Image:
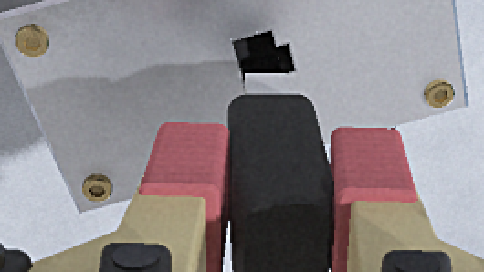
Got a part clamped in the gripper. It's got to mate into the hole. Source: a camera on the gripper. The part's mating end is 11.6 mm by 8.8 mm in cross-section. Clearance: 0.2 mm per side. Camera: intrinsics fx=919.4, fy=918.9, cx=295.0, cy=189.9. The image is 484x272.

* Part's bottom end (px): [264, 106]
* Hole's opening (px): [260, 65]
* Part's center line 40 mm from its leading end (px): [282, 233]
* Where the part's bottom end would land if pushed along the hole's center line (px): [254, 67]
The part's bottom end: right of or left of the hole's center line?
Left
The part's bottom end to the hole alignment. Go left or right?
Right
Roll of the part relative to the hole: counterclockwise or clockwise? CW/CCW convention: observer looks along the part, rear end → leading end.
Clockwise
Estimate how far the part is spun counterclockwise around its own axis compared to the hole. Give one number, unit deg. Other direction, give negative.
-15.1
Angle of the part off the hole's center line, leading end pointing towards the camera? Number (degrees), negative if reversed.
-7.1
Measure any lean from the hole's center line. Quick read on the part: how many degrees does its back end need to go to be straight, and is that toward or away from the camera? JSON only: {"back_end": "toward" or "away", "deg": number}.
{"back_end": "away", "deg": 7.1}
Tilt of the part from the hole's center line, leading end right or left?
Right
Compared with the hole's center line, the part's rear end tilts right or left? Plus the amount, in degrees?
Left, 2.4 degrees
